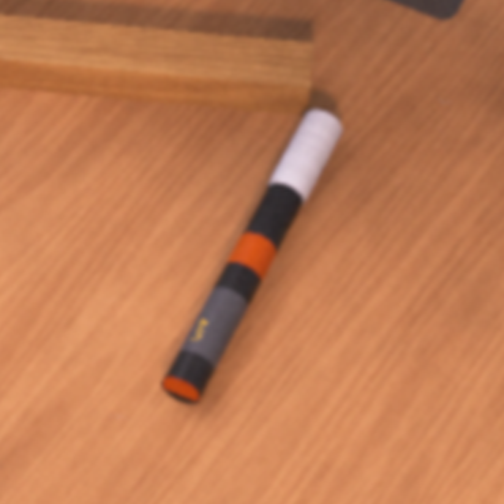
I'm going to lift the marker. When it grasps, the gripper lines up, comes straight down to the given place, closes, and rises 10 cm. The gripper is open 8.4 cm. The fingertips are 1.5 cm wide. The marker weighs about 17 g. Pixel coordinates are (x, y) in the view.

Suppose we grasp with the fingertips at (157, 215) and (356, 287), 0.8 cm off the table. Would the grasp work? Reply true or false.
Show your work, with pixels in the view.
Way in: clear.
The fingers overlap it by 0.8 cm from their tips.
Width at the pads: 1.5 cm
Once gripped, the pads press on it about 5° from head-on.
Weight: about 17 g
Center of mass: (255, 250), 0.0 cm horizontally from the middle of where it's gripped
The pads can hold that.
Answer: true
